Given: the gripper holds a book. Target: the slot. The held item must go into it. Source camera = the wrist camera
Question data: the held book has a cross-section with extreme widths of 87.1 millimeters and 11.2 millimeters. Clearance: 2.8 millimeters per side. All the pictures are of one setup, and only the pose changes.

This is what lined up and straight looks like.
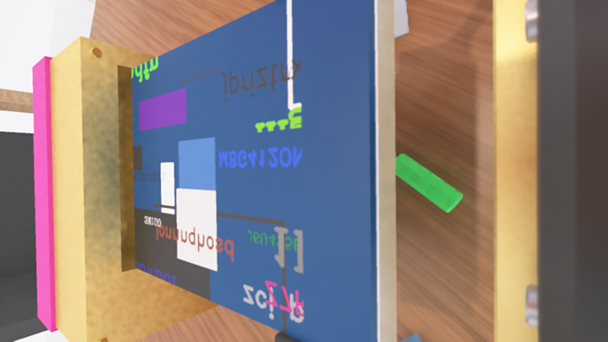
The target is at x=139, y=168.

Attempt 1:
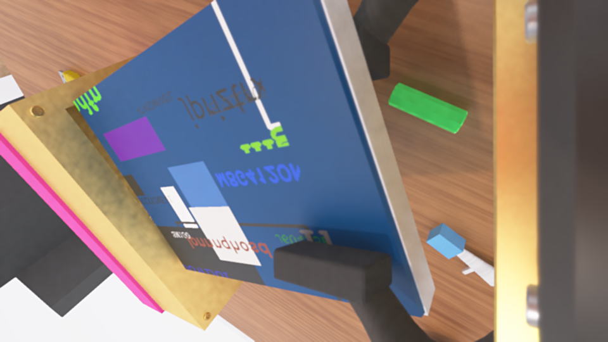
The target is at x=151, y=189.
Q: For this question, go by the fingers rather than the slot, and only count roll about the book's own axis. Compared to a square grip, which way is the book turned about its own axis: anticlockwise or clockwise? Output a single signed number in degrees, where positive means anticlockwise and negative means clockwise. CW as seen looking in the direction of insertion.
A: 29

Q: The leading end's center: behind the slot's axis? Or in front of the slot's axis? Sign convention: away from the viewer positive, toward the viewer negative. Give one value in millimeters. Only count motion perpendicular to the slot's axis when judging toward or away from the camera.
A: -5

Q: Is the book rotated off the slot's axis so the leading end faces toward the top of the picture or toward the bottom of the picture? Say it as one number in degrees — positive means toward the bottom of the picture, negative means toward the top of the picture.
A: 4
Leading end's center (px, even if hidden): x=145, y=188

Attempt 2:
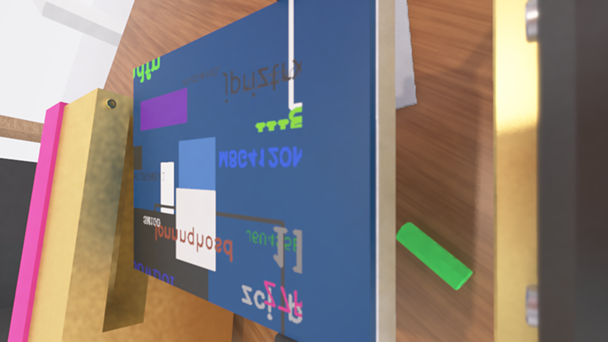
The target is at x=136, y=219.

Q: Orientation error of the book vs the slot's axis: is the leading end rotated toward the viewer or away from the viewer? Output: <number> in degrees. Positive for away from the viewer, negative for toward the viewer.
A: 0

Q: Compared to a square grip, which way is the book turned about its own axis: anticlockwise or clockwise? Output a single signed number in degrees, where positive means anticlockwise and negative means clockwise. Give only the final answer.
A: -1

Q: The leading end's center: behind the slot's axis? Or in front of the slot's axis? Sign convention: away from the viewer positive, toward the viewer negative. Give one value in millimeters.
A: 1

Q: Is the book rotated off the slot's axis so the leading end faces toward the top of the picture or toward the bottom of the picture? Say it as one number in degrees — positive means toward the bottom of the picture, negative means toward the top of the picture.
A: -2
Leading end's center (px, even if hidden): x=145, y=168

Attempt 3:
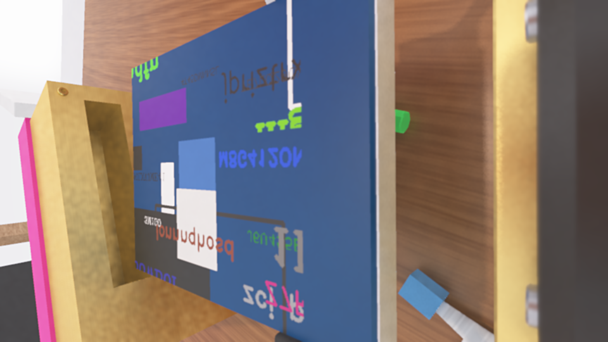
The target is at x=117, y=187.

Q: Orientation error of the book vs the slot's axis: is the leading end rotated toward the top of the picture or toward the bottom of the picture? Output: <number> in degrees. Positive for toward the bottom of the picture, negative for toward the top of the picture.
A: -17

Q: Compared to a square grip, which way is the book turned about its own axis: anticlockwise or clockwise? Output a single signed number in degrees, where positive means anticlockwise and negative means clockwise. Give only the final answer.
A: 0

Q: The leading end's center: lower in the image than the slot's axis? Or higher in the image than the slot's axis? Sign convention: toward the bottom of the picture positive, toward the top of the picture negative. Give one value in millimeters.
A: -2

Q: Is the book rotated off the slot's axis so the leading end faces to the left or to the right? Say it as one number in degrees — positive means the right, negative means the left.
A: -9
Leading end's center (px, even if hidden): x=145, y=168

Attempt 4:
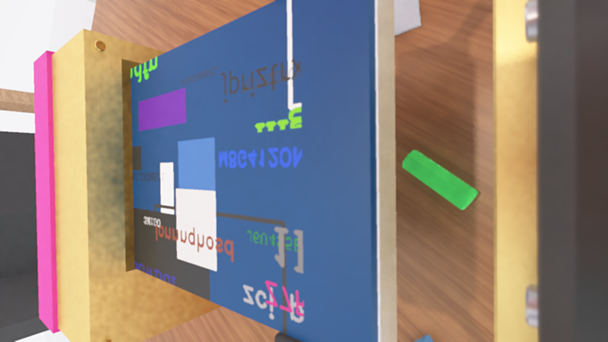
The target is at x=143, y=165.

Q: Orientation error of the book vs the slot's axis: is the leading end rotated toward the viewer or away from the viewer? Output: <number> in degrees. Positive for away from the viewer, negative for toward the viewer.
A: 0

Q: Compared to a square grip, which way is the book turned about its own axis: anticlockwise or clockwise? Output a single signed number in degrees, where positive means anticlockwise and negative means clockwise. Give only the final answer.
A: 0

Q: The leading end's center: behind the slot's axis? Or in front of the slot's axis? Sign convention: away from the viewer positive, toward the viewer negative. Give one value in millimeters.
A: 0

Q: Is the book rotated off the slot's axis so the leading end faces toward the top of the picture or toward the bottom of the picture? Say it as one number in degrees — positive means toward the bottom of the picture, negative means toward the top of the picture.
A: 0
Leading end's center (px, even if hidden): x=144, y=168

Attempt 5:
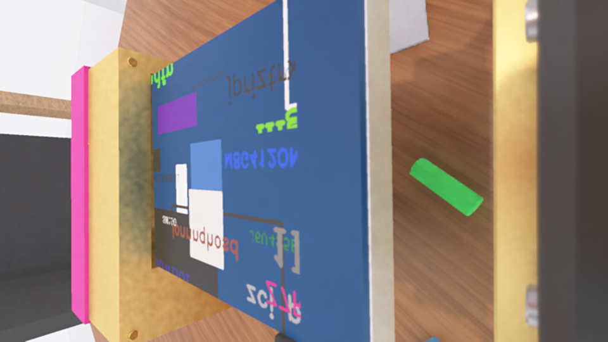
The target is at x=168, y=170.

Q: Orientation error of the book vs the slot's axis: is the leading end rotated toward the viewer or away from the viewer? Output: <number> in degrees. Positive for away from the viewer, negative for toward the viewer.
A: 3

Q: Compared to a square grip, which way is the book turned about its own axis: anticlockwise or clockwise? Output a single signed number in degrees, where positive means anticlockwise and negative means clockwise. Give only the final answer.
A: 0

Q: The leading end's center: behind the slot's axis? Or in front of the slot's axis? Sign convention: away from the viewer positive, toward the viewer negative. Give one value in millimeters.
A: -4

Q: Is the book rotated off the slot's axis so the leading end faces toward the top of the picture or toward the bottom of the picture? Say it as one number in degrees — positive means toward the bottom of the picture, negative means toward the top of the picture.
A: 0
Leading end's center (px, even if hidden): x=164, y=170
